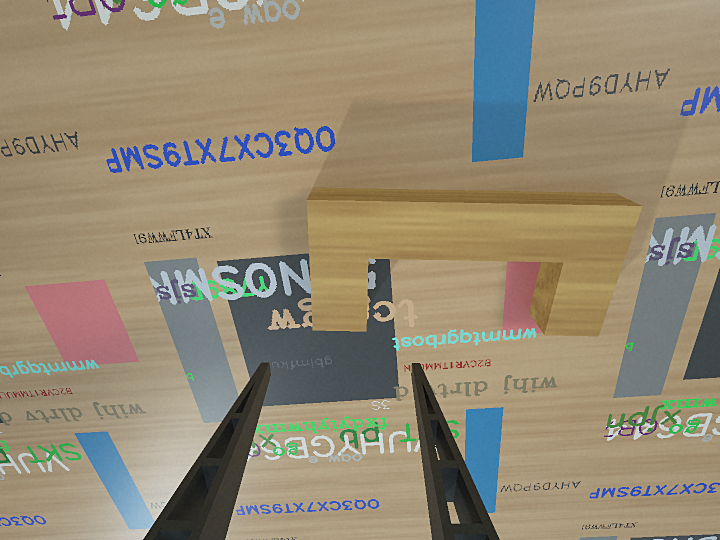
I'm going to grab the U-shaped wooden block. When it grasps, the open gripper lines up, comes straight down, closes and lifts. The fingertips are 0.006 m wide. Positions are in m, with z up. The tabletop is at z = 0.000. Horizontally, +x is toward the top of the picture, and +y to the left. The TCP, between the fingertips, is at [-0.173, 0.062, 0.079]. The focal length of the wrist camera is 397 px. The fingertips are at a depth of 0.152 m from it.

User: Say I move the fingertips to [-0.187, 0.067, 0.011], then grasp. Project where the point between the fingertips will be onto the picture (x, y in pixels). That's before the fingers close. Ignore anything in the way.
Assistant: [339, 306]

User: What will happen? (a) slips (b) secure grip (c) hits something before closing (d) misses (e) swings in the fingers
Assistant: b
